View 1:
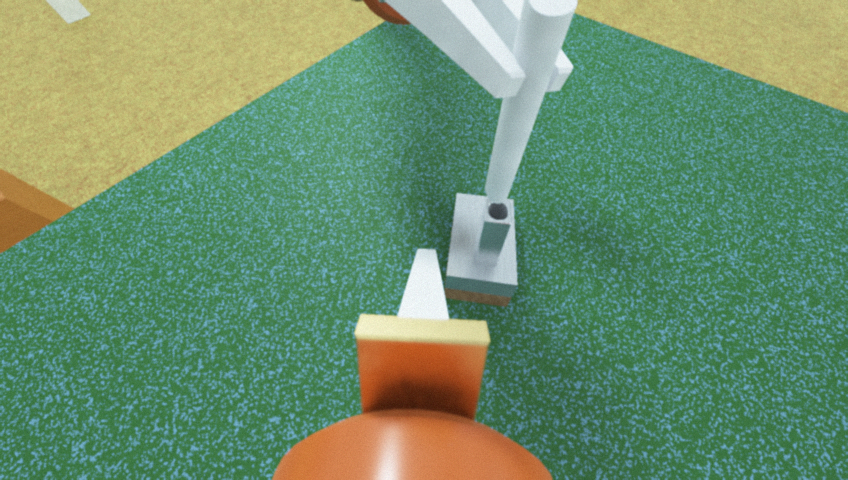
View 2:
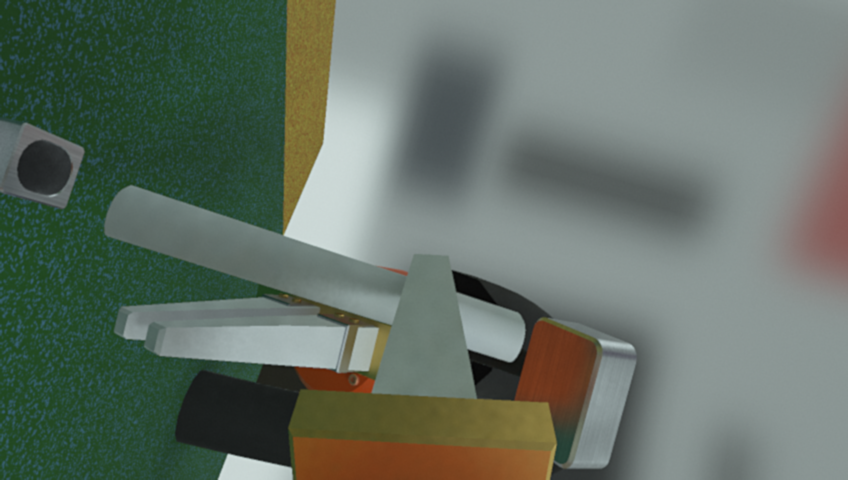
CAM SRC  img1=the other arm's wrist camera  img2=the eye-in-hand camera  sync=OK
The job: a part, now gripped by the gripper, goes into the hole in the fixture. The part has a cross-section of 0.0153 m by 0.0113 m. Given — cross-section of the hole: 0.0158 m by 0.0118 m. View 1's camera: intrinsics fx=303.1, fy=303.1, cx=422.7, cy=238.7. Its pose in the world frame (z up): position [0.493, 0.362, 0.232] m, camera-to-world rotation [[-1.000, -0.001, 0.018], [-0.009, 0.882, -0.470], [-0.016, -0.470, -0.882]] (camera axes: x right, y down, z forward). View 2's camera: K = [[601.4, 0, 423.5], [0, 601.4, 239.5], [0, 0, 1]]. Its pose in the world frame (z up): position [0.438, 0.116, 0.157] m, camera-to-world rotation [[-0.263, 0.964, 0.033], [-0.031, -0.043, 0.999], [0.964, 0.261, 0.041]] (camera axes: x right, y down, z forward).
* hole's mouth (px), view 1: [498, 210]
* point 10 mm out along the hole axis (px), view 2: [84, 178]
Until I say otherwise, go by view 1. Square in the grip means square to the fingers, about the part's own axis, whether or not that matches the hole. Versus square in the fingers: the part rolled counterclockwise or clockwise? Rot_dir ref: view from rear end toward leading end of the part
clockwise
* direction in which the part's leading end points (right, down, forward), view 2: [-0.93, -0.32, -0.17]
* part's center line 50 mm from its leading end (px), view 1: [513, 130]
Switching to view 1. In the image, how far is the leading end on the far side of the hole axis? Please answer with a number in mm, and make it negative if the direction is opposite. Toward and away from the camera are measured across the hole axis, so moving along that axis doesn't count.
-4.6
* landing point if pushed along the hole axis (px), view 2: [51, 192]
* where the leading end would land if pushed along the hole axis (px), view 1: [490, 213]
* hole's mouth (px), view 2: [46, 168]
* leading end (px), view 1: [496, 191]
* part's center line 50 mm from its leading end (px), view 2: [327, 277]
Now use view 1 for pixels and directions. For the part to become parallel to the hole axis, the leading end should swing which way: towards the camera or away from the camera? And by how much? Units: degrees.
towards, 19°
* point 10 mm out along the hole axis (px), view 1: [501, 198]
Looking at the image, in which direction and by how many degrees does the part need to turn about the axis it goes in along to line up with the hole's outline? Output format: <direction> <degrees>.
clockwise 21
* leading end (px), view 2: [119, 210]
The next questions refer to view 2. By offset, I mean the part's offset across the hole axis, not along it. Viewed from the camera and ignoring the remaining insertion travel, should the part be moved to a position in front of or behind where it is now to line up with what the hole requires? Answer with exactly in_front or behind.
in_front
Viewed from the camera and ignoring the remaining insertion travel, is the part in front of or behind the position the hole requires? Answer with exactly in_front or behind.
behind
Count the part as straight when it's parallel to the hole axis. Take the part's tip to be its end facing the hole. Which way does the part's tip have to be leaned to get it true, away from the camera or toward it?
Away
